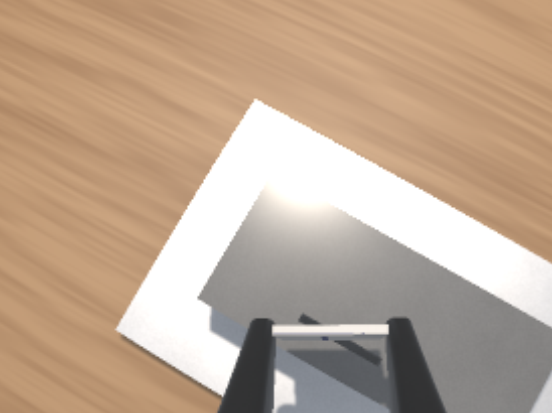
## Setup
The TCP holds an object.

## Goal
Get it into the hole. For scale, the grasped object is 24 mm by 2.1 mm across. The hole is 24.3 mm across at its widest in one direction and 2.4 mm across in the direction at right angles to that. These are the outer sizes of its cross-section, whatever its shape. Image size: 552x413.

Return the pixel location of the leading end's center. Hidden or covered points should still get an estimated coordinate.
[331, 335]
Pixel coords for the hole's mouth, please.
[340, 339]
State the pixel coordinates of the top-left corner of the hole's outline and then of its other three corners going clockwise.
[302, 313], [382, 358], [378, 366], [297, 320]
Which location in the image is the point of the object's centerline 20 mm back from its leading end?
[330, 332]
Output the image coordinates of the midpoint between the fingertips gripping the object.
[330, 328]
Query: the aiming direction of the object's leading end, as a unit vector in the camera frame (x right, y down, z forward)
[-0.01, 0.19, 0.98]
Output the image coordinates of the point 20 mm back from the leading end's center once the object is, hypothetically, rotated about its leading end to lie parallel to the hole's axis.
[330, 332]
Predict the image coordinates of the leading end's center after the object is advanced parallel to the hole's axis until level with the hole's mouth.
[331, 337]
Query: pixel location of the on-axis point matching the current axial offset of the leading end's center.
[340, 338]
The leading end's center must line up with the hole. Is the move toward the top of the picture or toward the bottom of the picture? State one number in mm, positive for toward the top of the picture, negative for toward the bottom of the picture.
-1
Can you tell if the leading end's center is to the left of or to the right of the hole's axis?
left
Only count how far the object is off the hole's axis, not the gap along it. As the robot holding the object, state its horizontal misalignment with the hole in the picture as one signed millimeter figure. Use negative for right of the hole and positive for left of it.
+2 mm
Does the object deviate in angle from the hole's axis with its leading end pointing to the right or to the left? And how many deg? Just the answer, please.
0°
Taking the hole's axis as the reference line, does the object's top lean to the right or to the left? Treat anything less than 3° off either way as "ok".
ok
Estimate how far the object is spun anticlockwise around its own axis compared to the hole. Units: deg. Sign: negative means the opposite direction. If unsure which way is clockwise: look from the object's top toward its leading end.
30
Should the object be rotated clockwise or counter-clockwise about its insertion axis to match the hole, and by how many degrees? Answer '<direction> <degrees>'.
clockwise 30
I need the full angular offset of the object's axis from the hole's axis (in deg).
0
